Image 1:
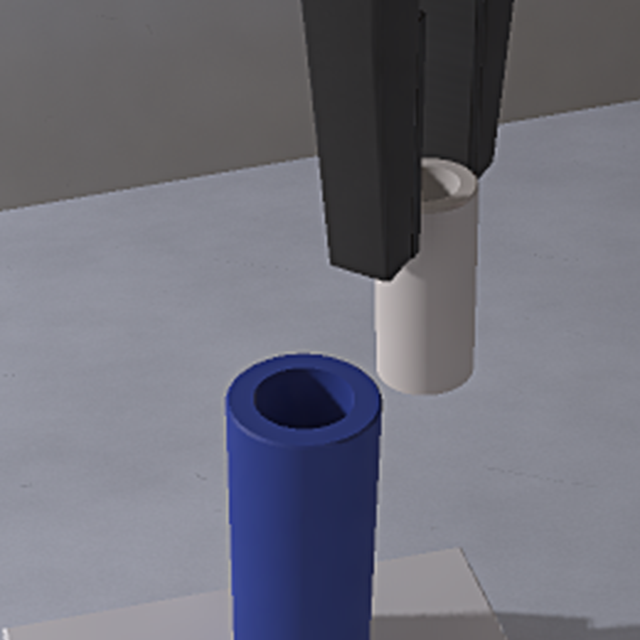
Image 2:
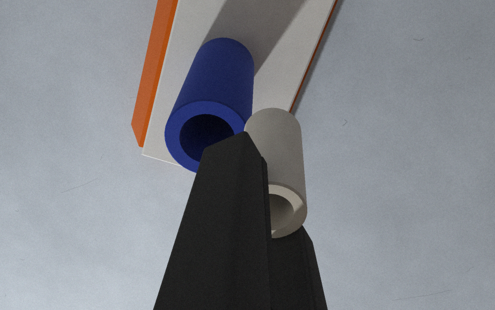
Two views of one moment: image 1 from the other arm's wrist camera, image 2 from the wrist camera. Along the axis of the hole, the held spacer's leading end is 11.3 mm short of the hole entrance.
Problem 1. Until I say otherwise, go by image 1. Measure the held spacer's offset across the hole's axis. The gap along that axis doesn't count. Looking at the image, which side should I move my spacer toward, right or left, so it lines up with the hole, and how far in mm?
Left, 15.4 mm
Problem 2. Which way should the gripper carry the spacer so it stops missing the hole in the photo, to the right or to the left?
It should carry it to the left.
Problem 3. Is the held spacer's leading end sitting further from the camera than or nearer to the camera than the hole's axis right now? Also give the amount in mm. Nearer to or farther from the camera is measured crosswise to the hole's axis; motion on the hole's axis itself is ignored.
Nearer, 7.7 mm
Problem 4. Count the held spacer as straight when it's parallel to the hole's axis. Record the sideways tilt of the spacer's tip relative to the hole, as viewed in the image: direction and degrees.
Right, 3.4°
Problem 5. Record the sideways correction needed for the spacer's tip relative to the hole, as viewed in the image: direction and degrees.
Left, 3.4°
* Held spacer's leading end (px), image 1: (425, 366)
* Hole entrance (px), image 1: (304, 397)
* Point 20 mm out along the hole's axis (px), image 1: (305, 268)
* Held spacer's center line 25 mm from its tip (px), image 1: (425, 185)
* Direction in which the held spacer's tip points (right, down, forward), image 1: [0.06, 0.71, 0.70]
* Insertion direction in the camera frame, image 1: [0.00, 0.71, 0.70]
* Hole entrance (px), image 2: (207, 139)
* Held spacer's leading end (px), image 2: (272, 133)
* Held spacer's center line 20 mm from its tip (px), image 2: (270, 192)
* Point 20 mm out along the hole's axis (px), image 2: (196, 186)
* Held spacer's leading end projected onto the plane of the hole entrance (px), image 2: (271, 110)
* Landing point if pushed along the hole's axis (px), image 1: (419, 438)
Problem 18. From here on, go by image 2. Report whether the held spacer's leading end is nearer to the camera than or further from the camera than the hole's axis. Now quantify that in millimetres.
Nearer, 9.5 mm
